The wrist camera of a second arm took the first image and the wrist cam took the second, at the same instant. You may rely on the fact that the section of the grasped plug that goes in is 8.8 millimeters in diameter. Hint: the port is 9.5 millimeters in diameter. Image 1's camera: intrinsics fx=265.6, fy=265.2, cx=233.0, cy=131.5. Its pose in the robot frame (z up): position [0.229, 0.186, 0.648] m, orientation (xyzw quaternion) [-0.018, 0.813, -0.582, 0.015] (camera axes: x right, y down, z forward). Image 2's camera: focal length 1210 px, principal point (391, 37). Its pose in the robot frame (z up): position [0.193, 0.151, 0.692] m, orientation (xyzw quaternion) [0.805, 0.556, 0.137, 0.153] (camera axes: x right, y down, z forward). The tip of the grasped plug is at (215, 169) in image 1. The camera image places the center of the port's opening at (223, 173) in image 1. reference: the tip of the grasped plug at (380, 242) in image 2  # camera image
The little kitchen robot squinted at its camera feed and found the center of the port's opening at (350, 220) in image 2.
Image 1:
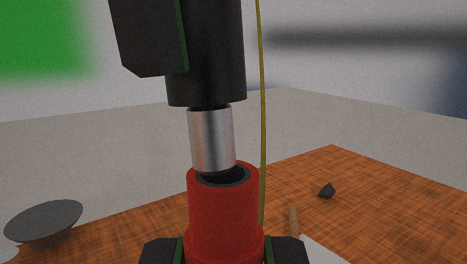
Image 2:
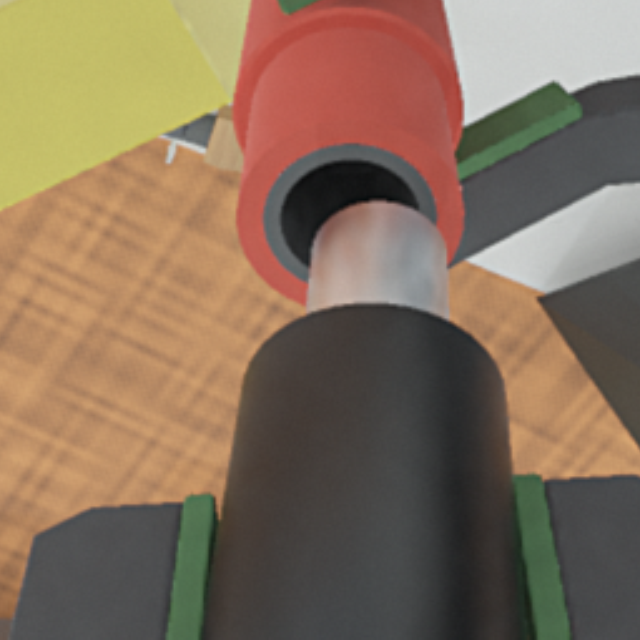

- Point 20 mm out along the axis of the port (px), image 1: (221, 76)
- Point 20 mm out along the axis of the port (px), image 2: (353, 428)
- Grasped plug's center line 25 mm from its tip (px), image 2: (366, 575)
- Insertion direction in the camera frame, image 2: [-0.04, -0.40, 0.91]
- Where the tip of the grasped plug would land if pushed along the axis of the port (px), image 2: (379, 230)
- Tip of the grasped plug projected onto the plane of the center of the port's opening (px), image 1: (215, 176)

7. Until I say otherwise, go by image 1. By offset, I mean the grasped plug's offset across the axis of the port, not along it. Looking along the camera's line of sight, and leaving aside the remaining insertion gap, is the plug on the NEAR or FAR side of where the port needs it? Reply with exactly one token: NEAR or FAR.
NEAR

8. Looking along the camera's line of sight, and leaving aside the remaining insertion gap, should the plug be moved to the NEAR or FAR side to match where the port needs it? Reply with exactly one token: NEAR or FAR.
FAR

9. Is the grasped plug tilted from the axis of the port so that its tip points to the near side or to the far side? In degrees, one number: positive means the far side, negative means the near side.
-6

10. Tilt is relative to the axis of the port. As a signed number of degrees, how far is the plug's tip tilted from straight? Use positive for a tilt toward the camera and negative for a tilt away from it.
+6°

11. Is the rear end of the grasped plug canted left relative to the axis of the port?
Yes

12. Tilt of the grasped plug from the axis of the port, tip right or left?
Right
